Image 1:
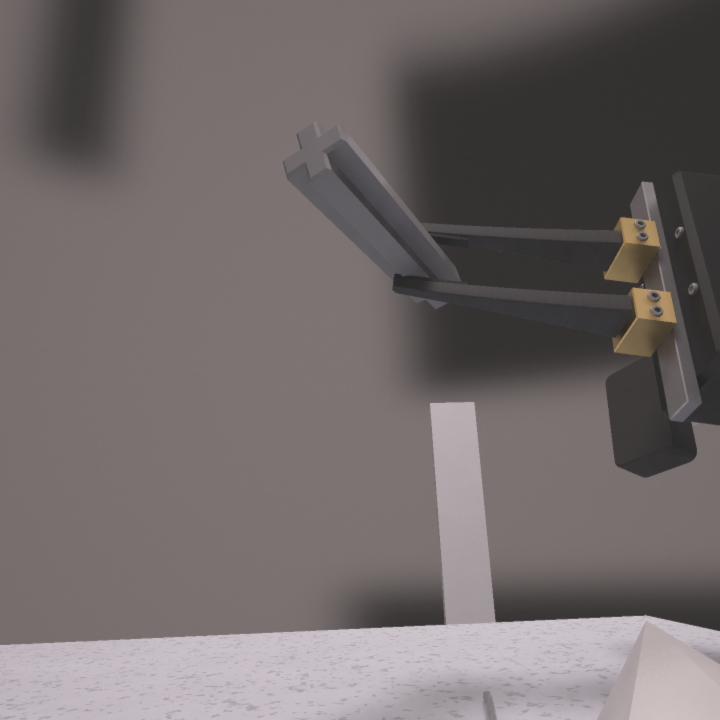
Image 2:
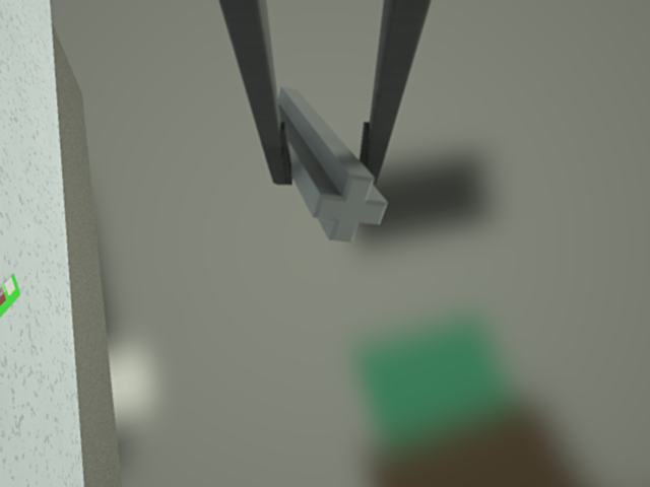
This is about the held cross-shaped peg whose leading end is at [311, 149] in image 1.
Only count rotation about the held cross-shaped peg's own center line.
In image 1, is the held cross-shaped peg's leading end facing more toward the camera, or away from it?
Toward

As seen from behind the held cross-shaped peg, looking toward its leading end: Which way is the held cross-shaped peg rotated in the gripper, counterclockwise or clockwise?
Clockwise

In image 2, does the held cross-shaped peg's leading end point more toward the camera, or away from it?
Away
